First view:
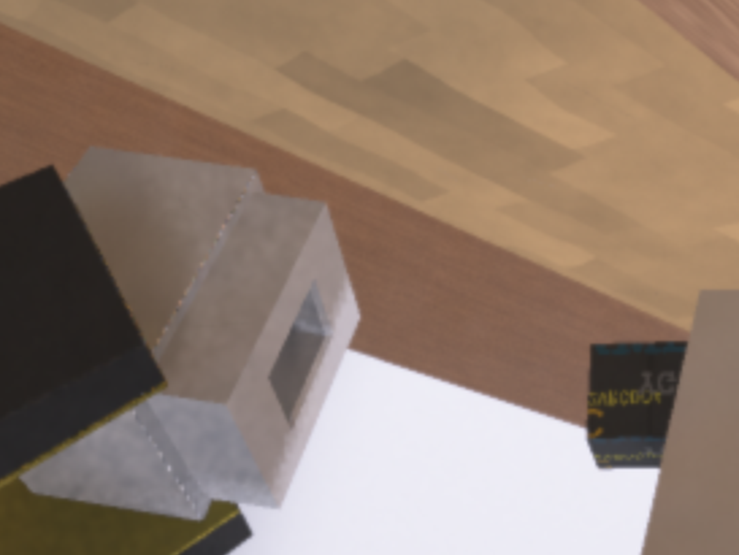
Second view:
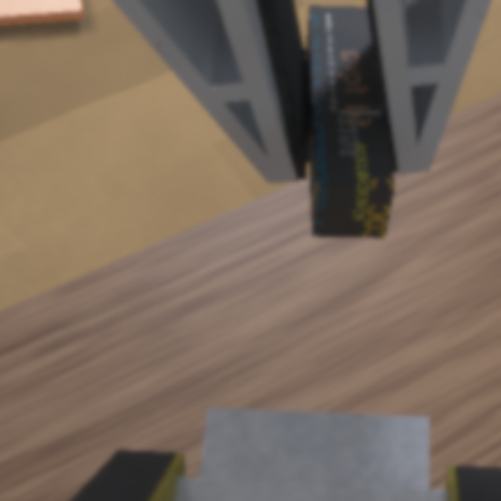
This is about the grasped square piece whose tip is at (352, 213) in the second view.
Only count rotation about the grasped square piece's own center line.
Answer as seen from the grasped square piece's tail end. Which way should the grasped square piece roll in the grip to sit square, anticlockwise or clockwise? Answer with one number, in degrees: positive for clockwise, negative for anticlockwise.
12
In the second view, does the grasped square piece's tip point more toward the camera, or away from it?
Toward
